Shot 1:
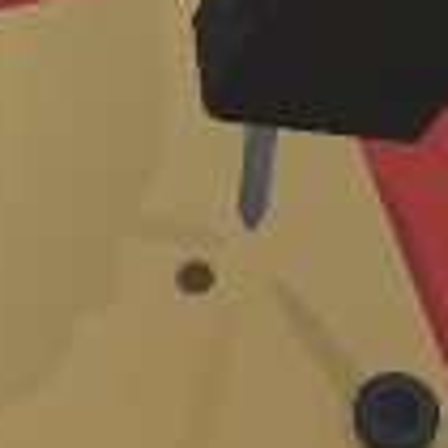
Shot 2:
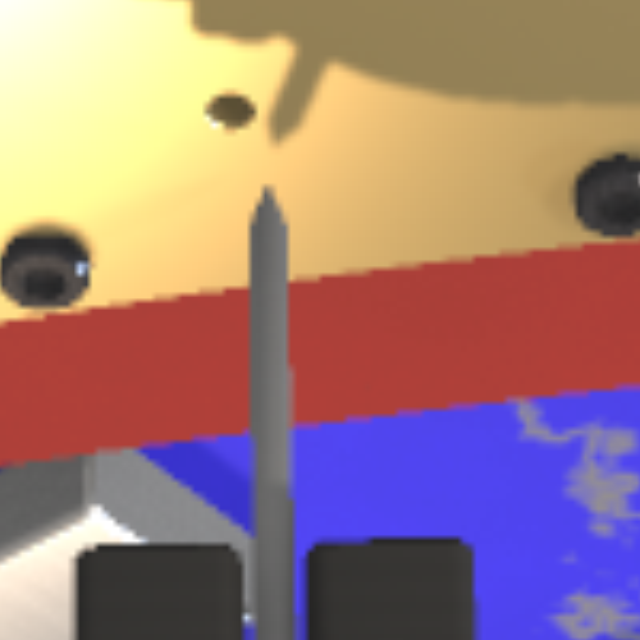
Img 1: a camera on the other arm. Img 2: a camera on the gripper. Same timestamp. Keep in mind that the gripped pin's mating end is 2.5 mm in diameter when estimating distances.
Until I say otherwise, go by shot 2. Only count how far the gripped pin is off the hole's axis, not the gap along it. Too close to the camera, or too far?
Too far.

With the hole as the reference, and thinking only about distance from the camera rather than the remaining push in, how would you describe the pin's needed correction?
Closer to the camera

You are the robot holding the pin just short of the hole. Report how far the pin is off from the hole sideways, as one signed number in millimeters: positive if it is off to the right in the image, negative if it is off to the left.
+2.5 mm

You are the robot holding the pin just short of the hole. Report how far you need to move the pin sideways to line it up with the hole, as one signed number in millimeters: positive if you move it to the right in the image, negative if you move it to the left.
-2.5 mm
